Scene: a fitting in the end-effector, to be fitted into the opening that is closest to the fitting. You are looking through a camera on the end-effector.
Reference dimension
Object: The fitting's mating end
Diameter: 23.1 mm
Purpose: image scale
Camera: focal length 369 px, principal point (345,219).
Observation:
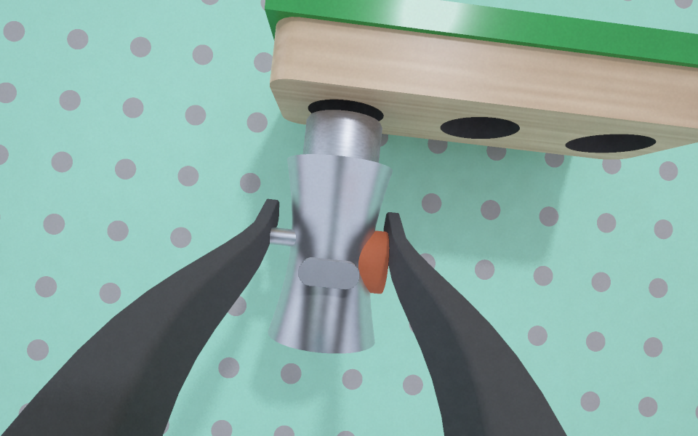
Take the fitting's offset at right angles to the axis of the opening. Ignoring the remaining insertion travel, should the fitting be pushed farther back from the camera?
Yes.
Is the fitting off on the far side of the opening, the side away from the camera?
No
